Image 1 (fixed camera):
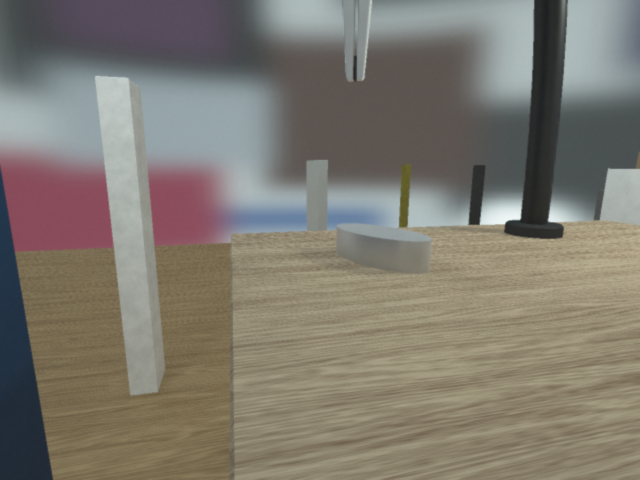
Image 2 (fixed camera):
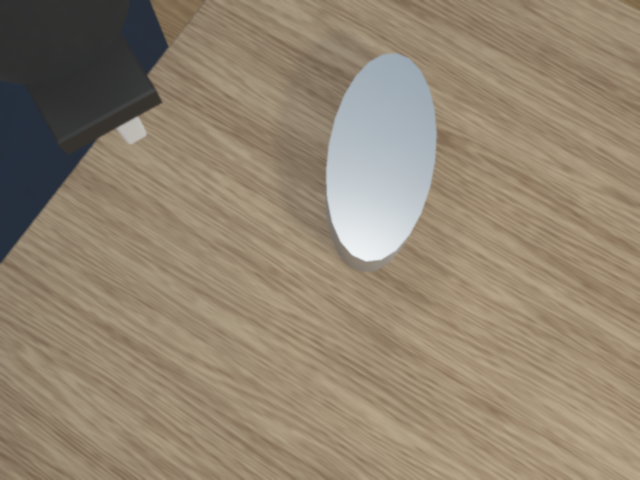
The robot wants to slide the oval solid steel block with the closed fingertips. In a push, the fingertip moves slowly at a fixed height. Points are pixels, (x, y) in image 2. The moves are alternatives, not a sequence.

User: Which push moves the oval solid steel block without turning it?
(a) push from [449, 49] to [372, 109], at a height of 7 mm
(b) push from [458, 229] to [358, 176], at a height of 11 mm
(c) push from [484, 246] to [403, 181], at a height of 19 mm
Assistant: (c)

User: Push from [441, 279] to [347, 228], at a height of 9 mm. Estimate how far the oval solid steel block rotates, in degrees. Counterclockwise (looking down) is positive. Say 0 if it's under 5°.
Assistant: -27

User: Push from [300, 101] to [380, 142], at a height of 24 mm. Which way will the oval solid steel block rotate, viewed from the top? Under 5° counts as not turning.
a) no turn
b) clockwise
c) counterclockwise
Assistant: b

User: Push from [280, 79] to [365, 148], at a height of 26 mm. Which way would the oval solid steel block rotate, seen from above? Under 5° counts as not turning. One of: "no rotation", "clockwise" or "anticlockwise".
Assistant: no rotation

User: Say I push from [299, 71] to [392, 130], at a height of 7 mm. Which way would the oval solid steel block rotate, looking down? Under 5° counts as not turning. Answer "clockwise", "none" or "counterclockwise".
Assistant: clockwise

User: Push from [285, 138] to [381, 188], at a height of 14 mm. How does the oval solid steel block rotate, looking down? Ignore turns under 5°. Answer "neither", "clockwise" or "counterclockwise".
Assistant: counterclockwise

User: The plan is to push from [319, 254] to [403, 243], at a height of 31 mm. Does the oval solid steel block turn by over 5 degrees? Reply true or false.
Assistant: true

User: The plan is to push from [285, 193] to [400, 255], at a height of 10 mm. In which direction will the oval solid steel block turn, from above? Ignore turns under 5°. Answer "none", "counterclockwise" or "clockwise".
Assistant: counterclockwise

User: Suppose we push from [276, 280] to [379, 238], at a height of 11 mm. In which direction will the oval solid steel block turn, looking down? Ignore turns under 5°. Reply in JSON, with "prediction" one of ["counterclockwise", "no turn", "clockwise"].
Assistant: {"prediction": "counterclockwise"}

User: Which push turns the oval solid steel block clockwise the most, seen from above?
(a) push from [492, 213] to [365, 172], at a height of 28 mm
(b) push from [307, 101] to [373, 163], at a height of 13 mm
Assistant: (a)
